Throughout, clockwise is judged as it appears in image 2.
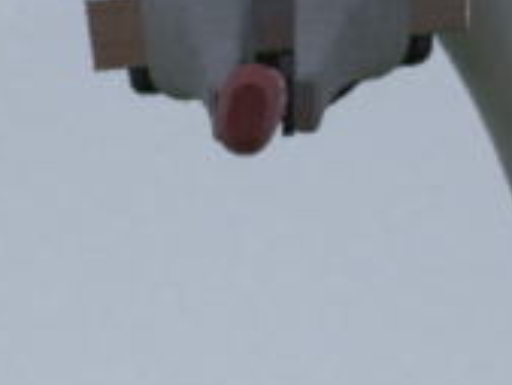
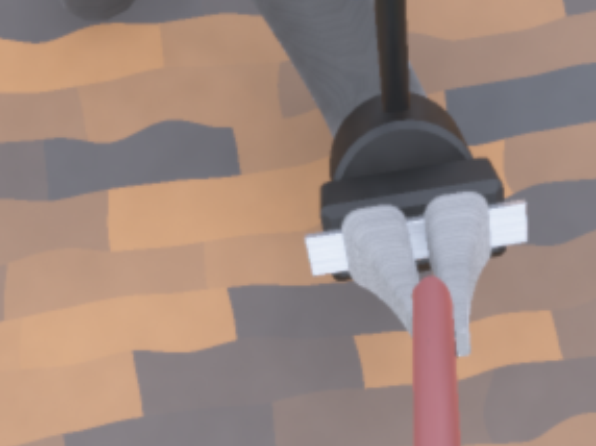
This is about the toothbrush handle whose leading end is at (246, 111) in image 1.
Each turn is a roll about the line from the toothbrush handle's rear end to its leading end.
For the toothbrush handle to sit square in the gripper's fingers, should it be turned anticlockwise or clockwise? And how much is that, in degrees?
clockwise, 16°
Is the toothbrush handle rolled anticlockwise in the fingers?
yes
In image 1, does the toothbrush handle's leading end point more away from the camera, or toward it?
toward
